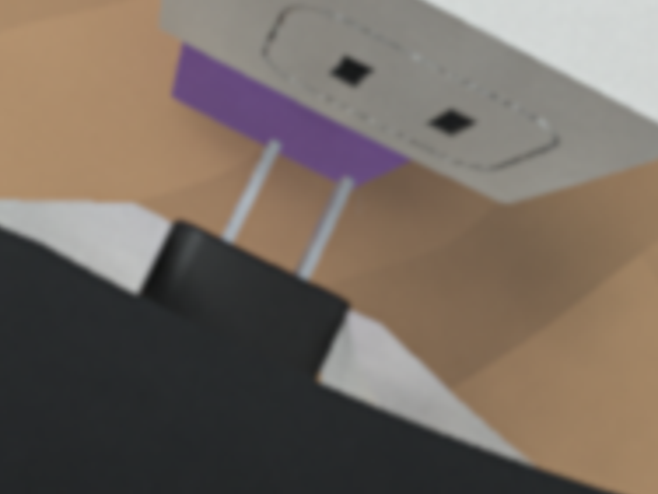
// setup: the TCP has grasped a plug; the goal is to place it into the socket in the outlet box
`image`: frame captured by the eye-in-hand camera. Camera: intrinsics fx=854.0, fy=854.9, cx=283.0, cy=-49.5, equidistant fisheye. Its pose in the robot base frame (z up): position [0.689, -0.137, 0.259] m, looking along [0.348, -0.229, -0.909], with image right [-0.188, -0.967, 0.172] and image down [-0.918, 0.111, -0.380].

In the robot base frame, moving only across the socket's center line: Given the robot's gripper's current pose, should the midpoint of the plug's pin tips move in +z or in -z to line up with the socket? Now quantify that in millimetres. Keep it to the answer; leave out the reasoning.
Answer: 42.9 mm +z
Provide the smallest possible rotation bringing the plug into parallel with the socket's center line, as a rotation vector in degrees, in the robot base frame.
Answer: [0, 0, 0]
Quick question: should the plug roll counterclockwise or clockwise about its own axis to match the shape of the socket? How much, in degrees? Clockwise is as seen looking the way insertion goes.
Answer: 0 deg
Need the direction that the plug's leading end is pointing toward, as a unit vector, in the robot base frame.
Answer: [0.80, -0.60, 0.00]
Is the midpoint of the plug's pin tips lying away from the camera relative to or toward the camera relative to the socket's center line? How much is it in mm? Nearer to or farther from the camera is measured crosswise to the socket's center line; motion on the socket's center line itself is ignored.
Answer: 42.3 mm away
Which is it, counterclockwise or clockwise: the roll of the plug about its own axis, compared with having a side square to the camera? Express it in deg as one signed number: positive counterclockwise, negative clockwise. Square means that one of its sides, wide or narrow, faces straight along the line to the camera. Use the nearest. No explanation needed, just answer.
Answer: -7
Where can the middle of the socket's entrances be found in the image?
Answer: (401, 98)
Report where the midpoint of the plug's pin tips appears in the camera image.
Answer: (310, 161)
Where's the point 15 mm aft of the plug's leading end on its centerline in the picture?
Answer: (269, 247)
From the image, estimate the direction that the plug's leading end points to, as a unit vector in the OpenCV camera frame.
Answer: [0.43, -0.80, 0.42]
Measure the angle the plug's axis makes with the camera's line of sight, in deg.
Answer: 77
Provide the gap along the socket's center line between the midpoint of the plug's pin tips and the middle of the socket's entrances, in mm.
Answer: 1.2
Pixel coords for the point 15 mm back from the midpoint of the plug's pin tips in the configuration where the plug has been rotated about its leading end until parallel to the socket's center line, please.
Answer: (269, 247)
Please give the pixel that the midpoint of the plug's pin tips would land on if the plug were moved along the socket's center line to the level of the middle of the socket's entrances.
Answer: (313, 155)
